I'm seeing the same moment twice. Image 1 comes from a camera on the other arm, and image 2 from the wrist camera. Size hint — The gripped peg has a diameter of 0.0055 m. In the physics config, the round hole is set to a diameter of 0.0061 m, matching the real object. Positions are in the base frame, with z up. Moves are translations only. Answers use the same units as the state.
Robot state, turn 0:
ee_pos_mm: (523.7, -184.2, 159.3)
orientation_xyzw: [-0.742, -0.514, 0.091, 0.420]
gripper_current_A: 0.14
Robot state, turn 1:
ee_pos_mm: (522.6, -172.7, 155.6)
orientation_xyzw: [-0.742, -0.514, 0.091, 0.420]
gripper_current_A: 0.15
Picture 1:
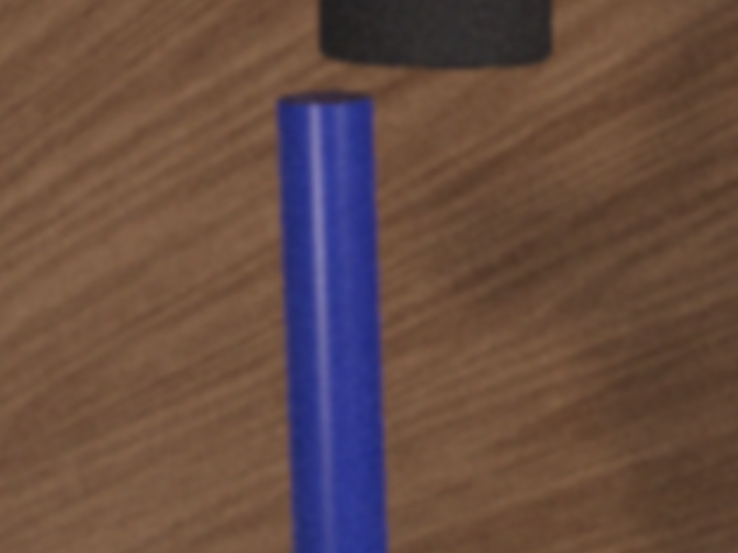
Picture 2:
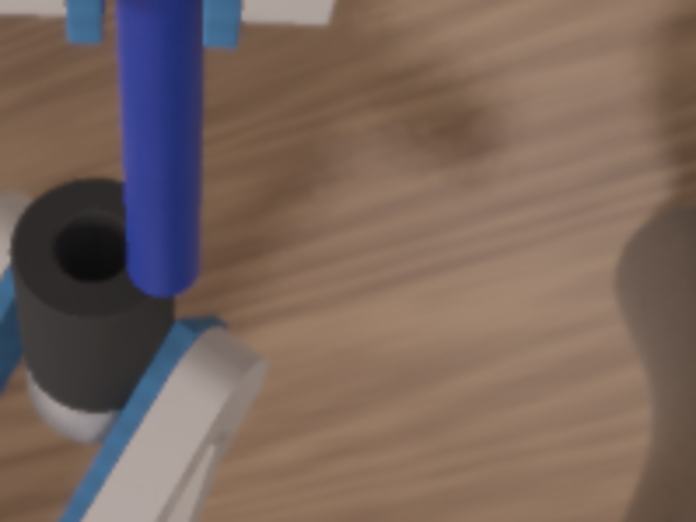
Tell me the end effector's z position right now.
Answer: 155.6
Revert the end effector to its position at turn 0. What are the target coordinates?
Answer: (523.7, -184.2, 159.3)
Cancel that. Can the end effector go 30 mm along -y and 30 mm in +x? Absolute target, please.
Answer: (552.6, -202.7, 155.6)
